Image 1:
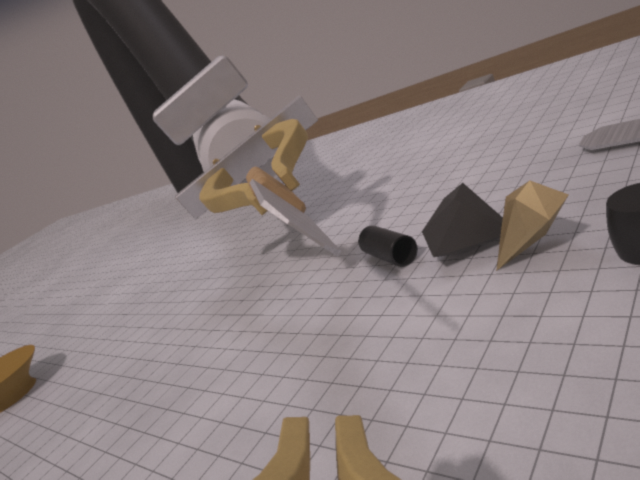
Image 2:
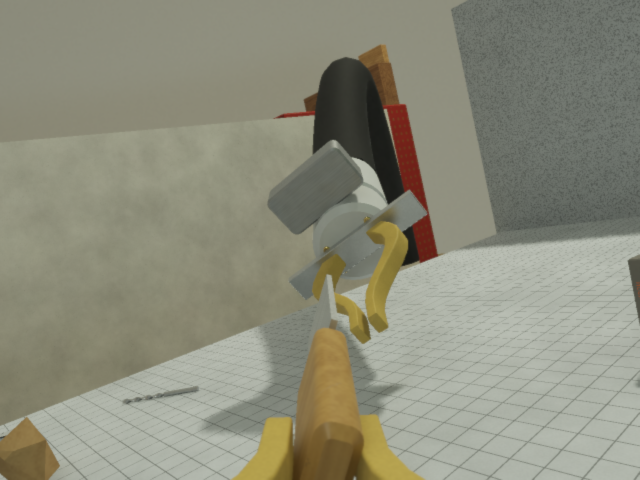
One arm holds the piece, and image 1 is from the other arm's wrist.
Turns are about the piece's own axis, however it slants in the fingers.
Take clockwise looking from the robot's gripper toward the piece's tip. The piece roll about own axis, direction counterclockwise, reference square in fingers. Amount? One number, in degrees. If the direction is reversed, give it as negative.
-17
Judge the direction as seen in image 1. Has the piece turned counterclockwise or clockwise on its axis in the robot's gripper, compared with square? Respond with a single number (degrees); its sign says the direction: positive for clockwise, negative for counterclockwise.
-17
